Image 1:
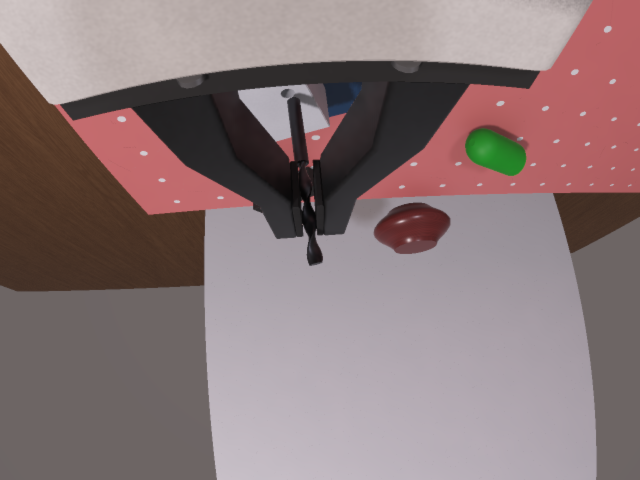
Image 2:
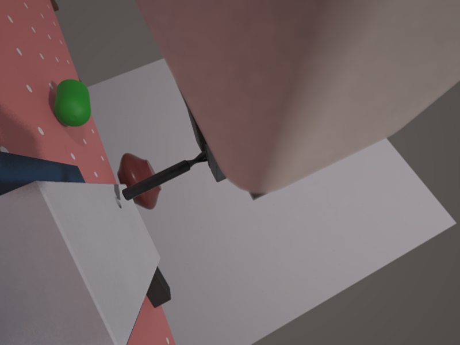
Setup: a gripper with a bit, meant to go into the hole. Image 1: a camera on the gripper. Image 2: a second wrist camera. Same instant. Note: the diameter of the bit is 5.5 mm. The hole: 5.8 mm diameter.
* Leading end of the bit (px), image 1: [293, 100]
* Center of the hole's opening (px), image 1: [288, 93]
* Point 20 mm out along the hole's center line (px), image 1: [290, 131]
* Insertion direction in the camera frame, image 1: [-0.09, -0.94, 0.32]
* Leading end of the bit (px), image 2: [124, 195]
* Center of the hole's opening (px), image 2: [118, 202]
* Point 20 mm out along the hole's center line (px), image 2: [161, 182]
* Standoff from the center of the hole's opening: 3 mm
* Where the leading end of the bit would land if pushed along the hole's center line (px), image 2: [117, 198]
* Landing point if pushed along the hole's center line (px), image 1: [293, 95]

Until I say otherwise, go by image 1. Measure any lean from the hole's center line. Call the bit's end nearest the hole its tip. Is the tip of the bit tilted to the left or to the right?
The tip is tilted to the left.

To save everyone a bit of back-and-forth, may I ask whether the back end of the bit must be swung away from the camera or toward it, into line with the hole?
Toward

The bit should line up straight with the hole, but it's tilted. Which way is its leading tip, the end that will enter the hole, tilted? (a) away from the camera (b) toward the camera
b

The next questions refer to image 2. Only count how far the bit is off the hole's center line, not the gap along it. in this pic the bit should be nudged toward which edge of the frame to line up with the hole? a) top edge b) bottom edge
b
